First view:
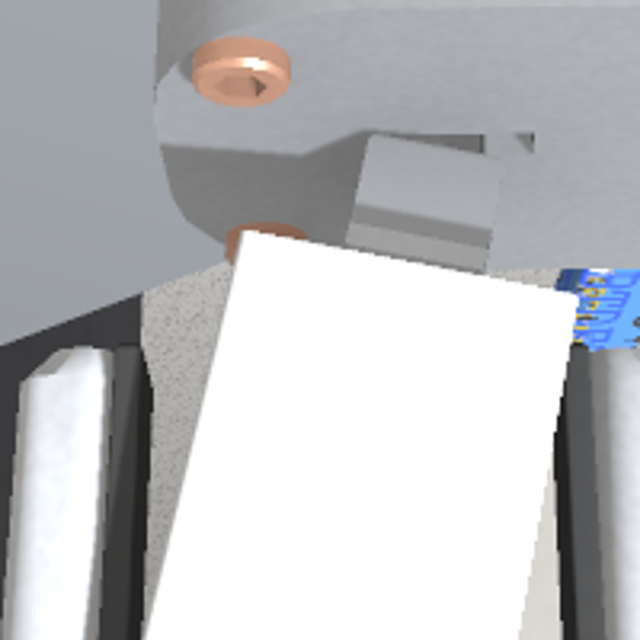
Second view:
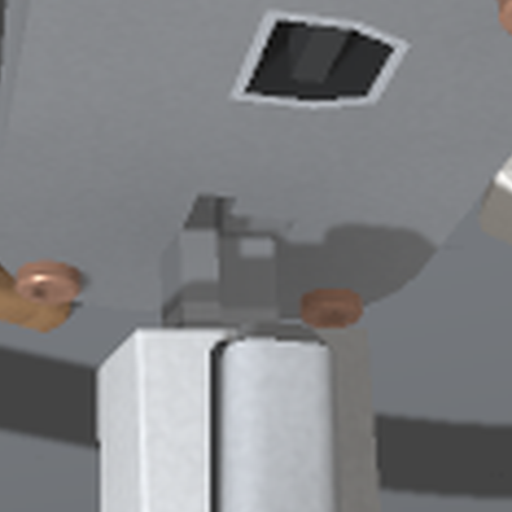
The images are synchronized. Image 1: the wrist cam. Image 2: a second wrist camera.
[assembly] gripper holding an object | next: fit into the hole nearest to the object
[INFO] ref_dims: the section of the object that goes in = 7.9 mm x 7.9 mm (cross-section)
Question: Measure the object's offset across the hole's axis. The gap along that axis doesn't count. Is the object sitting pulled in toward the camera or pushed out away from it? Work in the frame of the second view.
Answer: Pushed out away from the camera, 1.3 mm.
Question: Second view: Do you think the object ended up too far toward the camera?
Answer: No
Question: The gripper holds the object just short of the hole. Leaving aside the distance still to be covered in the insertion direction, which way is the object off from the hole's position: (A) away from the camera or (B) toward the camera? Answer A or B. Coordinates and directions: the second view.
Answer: A
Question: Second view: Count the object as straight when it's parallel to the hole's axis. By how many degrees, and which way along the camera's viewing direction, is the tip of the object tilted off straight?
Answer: 13° toward the camera
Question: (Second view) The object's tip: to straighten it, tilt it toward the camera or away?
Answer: Away, by 13°.
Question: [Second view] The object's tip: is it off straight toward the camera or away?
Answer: Toward, by 13°.
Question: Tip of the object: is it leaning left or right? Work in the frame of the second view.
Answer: Left.
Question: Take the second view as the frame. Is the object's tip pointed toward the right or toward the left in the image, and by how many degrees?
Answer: Toward the left, 3°
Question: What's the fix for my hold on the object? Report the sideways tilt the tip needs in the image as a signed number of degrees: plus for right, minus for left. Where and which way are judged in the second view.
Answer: 3°
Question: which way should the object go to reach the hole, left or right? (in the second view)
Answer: right
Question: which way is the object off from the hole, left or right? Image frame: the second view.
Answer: left
